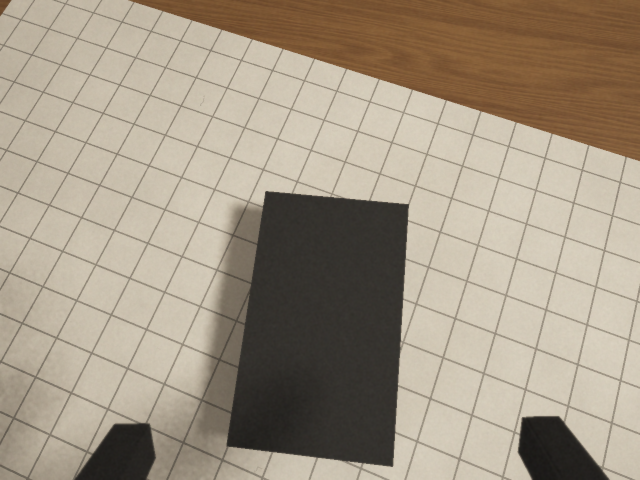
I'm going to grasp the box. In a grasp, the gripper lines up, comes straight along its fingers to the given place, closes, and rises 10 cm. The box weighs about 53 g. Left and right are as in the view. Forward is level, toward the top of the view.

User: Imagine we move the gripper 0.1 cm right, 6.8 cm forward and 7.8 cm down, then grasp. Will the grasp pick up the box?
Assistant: No.
